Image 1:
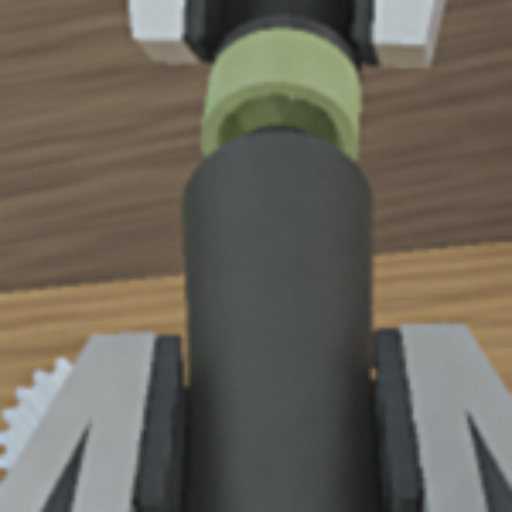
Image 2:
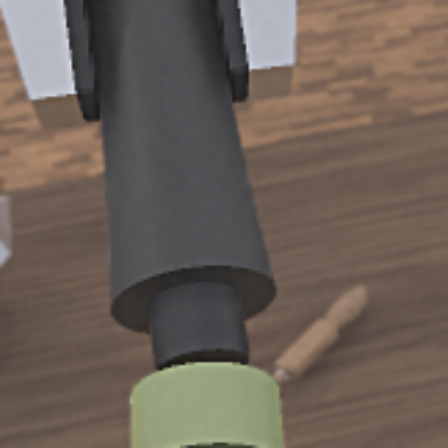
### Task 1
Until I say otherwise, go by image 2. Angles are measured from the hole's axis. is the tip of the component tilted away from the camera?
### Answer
yes

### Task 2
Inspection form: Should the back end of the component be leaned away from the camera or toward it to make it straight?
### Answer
The back end should be leaned 5° away from the camera.

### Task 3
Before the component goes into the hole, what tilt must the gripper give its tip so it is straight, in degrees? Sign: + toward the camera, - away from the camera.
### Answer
+5°

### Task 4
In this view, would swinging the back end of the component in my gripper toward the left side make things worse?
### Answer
Yes
